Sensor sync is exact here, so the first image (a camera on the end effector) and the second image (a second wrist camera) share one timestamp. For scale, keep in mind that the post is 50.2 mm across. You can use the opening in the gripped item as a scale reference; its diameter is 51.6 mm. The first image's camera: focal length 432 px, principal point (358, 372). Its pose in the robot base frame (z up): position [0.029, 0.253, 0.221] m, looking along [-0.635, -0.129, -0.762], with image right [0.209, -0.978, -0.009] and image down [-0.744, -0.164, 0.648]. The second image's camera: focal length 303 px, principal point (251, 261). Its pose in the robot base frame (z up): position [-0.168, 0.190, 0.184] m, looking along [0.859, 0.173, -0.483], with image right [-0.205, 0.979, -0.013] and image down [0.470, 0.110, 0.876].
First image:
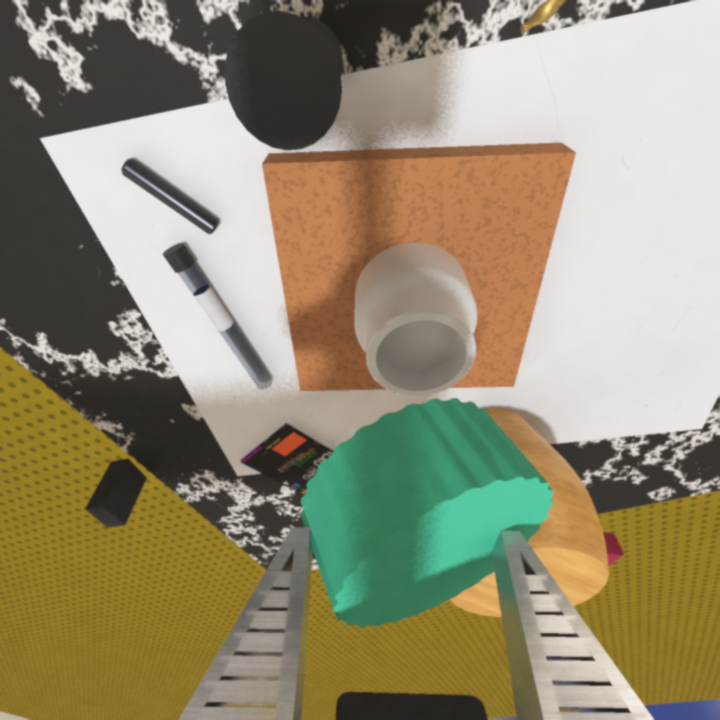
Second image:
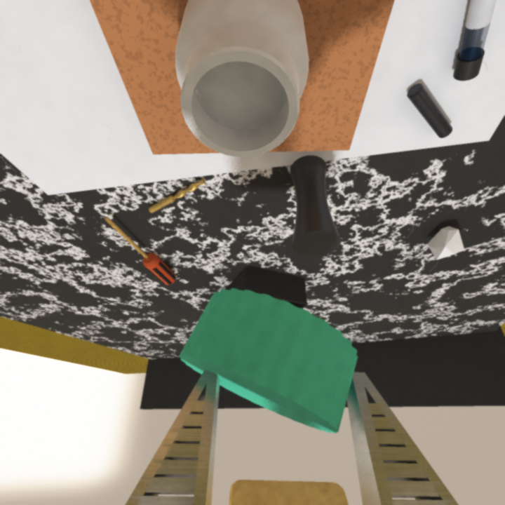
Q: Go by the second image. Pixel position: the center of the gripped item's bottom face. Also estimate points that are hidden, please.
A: (279, 330)

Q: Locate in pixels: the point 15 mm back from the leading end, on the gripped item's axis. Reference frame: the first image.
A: (430, 526)

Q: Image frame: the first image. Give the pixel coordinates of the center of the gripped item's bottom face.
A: (402, 477)

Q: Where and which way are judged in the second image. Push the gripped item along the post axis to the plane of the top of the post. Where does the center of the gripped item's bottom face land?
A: (274, 162)

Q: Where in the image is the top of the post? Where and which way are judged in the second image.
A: (240, 112)

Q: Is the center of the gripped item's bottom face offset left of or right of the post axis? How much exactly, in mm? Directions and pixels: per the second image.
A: 15.7 mm right

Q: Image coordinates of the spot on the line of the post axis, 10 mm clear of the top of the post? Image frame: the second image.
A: (239, 128)

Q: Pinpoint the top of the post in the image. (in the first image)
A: (420, 358)

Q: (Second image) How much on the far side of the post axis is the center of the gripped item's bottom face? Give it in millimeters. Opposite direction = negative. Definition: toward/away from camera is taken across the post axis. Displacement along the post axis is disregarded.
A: 27.9

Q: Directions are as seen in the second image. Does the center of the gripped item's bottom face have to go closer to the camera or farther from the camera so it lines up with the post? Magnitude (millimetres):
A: 27.9 mm closer

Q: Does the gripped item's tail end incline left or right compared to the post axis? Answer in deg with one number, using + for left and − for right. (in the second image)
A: 23

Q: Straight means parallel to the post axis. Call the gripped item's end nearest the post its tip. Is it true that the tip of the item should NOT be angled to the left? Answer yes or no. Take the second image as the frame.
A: no

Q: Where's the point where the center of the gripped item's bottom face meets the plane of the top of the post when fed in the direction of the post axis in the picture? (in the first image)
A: (388, 305)

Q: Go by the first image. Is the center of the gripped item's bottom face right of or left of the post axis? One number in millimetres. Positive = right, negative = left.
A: -11.1

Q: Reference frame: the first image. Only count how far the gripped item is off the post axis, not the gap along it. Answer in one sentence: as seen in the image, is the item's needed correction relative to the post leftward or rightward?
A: Its needed correction is rightward.
